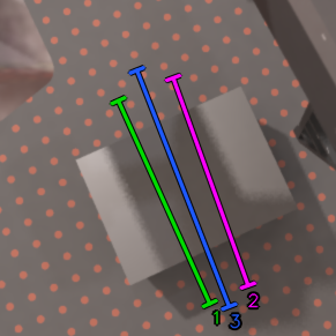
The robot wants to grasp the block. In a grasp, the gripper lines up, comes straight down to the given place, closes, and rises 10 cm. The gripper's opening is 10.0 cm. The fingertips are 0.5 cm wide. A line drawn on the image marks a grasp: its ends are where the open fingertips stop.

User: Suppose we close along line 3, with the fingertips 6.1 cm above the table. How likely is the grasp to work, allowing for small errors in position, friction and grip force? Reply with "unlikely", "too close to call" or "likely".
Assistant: unlikely
